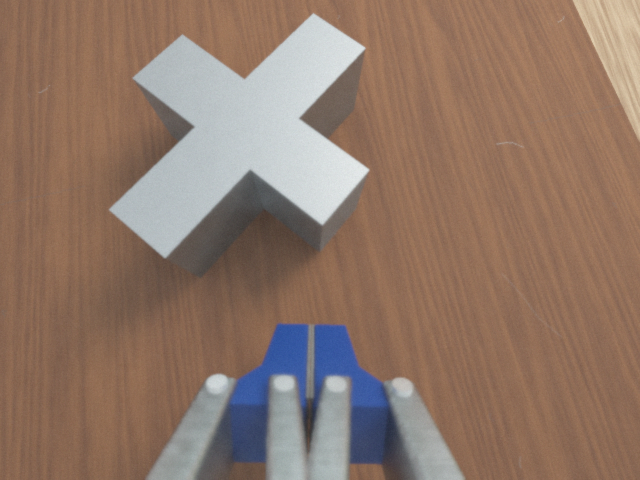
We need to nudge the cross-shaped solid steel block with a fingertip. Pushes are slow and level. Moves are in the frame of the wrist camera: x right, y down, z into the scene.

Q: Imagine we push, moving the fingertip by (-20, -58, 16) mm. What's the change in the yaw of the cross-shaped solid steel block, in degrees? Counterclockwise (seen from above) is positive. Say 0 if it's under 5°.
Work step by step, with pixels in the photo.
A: The push goes from (310, 347) to (257, 171).
In the photo, it goes mostly up.
The center of mass is at (255, 150).
The push's line passes through the center of mass.
Pushing up, through the center of mass, slides it with almost no turn.
Answer: 0
